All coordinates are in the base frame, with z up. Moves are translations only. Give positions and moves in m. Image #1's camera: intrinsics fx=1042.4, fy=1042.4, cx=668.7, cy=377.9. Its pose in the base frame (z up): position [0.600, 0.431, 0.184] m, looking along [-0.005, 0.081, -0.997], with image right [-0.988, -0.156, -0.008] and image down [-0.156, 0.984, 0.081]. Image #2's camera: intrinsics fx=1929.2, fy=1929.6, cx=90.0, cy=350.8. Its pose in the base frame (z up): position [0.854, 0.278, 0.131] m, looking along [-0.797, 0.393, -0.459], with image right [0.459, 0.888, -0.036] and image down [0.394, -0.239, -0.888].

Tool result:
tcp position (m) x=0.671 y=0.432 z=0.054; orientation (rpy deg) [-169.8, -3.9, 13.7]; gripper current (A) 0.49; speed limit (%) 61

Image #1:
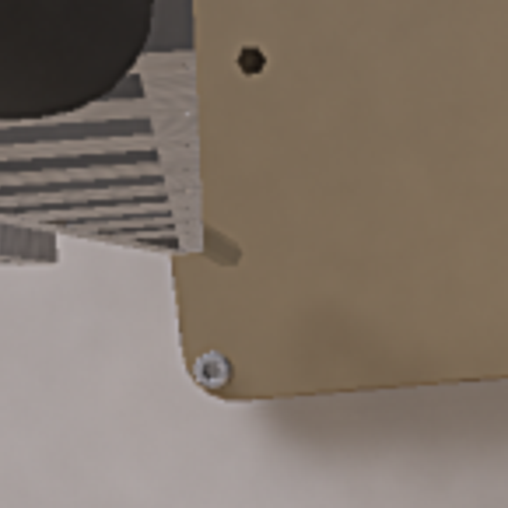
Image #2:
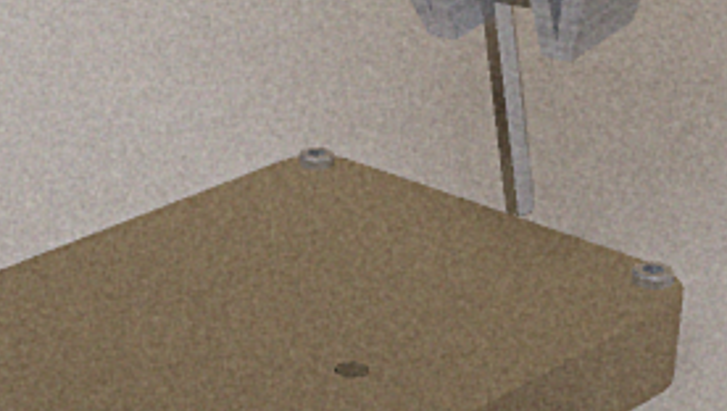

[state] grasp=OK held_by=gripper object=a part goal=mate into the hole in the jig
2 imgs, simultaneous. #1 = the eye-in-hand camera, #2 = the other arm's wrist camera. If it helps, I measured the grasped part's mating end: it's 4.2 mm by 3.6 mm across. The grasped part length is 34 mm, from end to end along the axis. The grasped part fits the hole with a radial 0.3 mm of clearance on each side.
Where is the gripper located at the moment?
x=0.671 y=0.432 z=0.054

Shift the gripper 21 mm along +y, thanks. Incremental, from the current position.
x=0.000 y=0.021 z=0.000

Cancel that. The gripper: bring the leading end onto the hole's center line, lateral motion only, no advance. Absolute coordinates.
x=0.677 y=0.401 z=0.054
